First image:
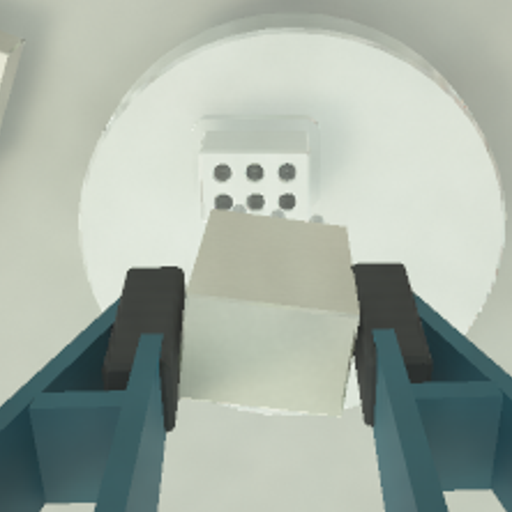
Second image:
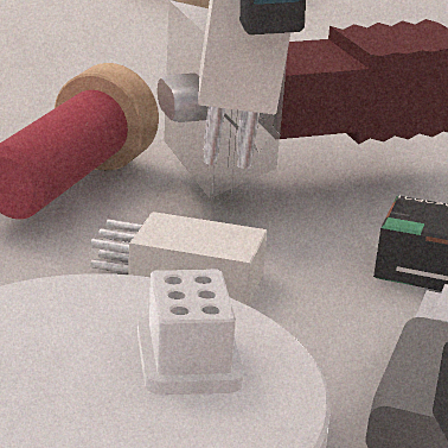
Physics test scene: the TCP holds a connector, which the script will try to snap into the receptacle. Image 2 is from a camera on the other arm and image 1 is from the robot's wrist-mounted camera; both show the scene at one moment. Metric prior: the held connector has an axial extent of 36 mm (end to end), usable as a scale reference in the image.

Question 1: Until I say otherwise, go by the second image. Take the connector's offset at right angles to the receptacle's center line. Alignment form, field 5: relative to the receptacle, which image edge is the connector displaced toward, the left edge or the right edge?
Right edge
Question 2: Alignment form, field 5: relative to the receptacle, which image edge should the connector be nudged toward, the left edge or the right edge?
Left edge
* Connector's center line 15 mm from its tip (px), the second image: [242, 54]
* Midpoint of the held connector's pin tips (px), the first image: [275, 234]
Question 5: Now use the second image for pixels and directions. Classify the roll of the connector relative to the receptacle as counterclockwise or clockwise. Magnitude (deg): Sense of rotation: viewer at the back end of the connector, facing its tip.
Clockwise, 8.0°
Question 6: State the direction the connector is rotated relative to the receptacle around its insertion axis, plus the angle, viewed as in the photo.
clockwise, 8.0°
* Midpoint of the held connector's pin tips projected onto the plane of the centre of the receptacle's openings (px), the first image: [275, 165]
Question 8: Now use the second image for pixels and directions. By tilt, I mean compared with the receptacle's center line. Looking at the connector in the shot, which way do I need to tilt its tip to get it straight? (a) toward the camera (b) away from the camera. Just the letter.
b
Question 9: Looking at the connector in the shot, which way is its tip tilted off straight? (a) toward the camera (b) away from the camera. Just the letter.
a
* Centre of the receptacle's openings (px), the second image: [191, 293]
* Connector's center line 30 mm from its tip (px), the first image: [267, 332]
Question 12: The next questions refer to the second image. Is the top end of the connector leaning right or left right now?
Right
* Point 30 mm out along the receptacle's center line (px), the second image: [200, 122]
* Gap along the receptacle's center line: 26.4 mm
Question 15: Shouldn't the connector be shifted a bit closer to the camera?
No
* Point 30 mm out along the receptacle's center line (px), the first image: [251, 273]
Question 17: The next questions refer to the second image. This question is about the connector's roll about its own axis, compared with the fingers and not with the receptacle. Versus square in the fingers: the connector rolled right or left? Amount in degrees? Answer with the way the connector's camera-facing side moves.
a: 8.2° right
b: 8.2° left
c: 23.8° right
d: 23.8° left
b
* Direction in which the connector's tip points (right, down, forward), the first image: [-0.02, -0.36, 0.93]
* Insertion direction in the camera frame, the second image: [-0.01, 0.85, 0.53]
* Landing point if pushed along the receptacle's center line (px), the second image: [216, 302]
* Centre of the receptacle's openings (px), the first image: [255, 188]
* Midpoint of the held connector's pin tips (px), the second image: [226, 152]
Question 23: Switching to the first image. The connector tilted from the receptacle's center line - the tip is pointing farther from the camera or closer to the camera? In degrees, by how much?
Farther, 5.3°
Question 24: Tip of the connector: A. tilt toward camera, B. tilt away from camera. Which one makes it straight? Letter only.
A
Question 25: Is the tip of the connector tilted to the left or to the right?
The tip is tilted to the right.
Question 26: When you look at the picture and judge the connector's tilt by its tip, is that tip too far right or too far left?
The tip is too far right.
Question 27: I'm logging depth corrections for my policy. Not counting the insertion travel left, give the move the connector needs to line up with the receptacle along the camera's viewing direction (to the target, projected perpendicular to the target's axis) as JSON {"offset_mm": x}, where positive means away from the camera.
{"offset_mm": 3.9}
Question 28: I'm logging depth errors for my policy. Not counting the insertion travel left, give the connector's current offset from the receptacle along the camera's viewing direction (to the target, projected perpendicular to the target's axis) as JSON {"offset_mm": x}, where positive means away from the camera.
{"offset_mm": -3.9}
